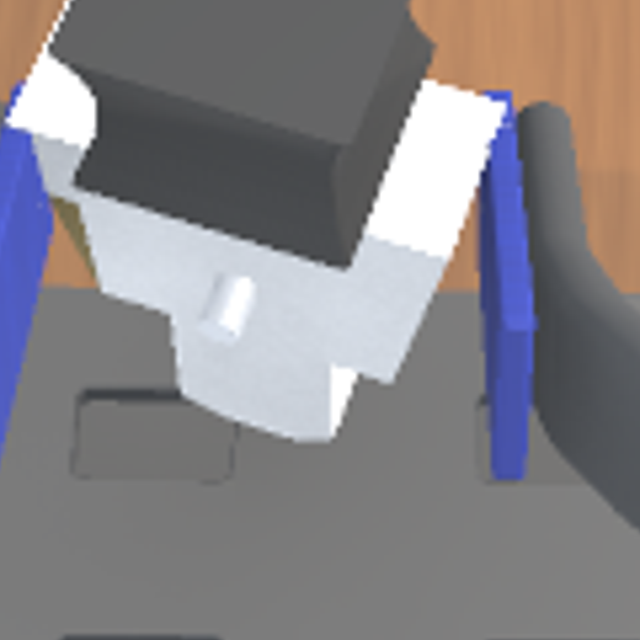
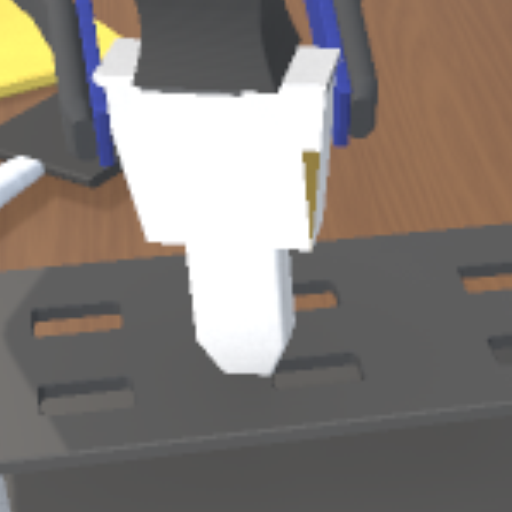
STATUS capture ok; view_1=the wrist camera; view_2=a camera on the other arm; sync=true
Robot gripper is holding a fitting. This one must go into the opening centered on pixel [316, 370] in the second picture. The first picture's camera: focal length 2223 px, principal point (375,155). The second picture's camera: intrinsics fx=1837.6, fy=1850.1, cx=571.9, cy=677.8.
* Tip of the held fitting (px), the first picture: (272,406)
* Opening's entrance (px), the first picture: (154,433)
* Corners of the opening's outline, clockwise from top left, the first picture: (78,388), (235,390), (231,479), (70,477)
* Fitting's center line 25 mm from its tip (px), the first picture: (265,263)
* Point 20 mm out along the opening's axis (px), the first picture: (135,319)
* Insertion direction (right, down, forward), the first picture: [-0.01, 0.54, 0.84]
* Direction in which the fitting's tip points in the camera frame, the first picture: [-0.02, 0.52, 0.86]
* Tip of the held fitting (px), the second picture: (250,365)
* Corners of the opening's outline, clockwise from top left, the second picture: (268,360), (356,351), (365,380), (276,390)
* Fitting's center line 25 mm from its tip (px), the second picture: (233,207)
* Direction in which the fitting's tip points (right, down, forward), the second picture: [-0.02, 0.76, 0.65]
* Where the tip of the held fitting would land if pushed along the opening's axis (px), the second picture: (251,382)
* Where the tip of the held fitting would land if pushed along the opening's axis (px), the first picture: (273,420)
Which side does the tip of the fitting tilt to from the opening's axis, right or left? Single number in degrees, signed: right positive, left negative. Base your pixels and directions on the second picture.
+1
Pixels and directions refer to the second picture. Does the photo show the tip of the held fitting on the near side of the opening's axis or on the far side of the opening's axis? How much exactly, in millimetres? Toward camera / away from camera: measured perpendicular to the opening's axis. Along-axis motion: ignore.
2 mm to the near side
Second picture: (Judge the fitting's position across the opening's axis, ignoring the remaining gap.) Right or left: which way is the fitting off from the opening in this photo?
It's off to the left.
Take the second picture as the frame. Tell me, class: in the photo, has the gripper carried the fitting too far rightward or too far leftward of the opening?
It has carried it too far leftward.
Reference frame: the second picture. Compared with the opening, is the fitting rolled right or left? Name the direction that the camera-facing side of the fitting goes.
Left
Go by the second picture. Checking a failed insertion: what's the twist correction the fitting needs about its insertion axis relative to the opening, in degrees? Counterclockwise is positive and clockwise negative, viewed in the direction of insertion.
18°
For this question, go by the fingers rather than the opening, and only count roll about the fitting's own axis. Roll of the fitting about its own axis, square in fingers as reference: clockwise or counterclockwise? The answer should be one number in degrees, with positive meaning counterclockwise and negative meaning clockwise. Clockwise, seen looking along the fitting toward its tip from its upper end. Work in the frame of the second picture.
-18
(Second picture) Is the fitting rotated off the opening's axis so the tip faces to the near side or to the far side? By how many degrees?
1° to the near side
